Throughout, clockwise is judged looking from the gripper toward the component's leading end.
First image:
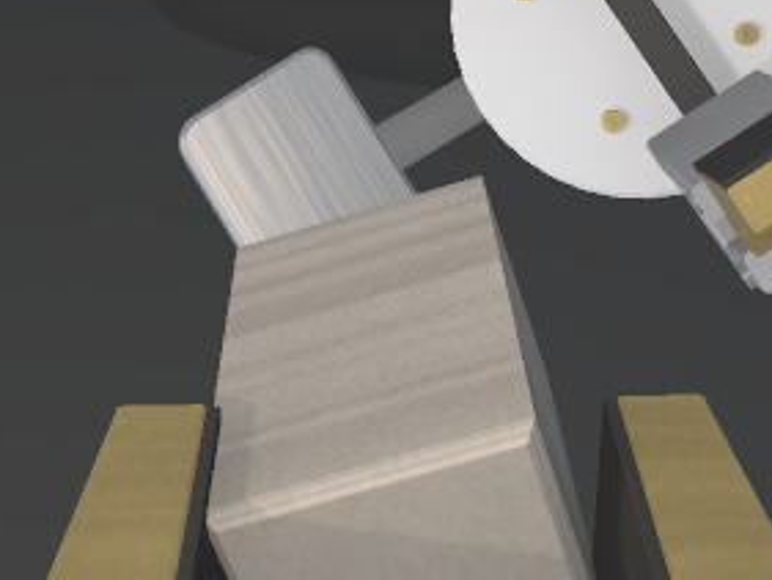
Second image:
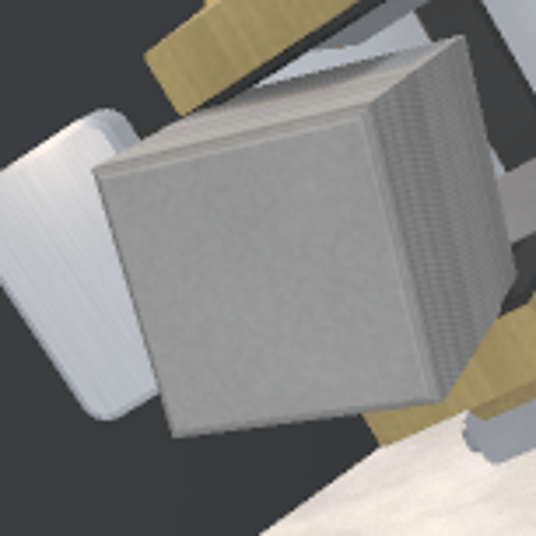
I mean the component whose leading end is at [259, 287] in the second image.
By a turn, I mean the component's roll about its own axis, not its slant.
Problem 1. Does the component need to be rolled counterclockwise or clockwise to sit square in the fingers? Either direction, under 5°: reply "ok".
Clockwise
